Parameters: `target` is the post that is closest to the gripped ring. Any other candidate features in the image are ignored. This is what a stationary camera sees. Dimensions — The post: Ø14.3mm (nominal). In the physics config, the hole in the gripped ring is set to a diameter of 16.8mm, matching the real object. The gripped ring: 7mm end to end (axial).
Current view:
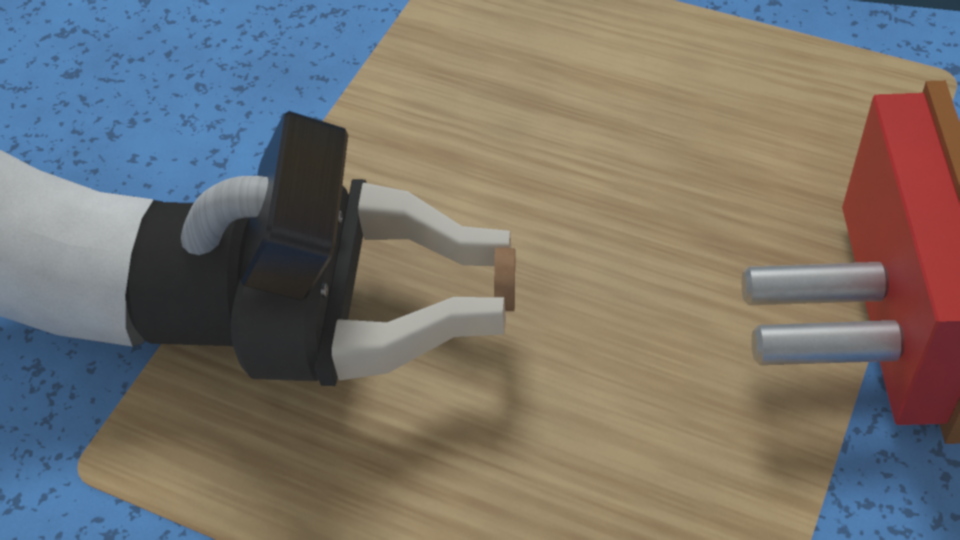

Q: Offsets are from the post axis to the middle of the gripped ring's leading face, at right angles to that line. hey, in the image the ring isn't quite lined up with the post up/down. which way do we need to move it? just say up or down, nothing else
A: down
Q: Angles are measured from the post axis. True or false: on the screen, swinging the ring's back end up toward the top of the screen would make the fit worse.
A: True
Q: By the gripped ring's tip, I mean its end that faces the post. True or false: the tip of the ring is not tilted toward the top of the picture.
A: True
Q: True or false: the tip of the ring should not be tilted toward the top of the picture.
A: False
